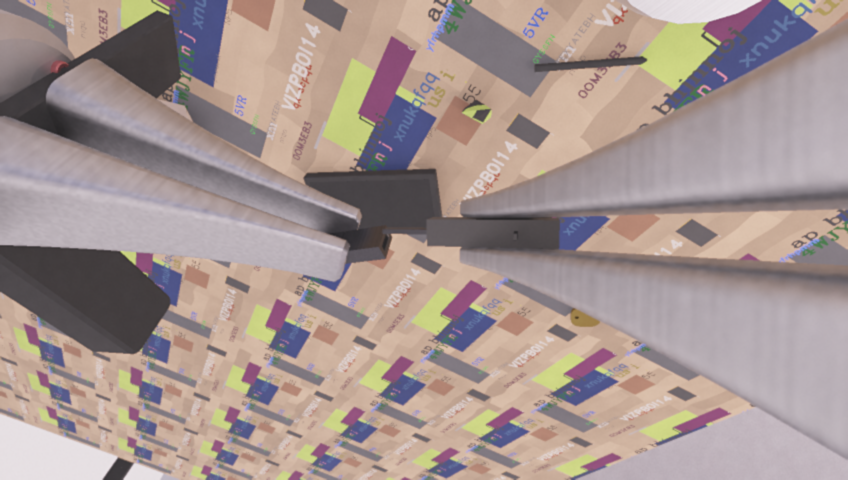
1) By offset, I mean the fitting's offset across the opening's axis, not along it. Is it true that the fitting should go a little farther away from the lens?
Yes

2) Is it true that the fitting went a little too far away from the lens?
No

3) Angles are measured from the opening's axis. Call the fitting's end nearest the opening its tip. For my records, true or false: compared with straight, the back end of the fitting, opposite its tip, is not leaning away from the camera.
False

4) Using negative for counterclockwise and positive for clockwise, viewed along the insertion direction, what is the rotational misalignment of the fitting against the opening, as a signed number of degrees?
+39°

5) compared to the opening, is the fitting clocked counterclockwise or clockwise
clockwise

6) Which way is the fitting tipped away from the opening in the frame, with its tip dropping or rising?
rising

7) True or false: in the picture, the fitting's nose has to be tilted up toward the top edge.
False

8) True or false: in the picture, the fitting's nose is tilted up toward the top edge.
True

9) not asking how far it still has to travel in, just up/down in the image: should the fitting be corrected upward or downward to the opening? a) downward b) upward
a

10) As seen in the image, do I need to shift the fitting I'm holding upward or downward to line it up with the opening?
downward

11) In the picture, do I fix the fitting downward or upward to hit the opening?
Fix it downward in the picture.
